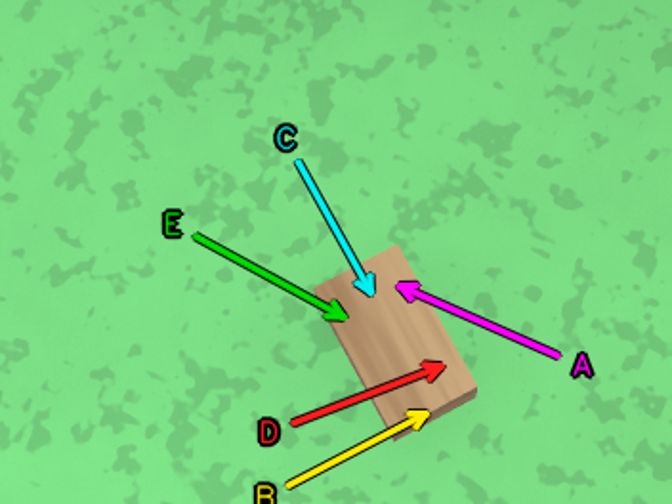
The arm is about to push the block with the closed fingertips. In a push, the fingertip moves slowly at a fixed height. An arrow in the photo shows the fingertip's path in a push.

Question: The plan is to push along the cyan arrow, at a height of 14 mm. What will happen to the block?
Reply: It slides along with almost no turn.
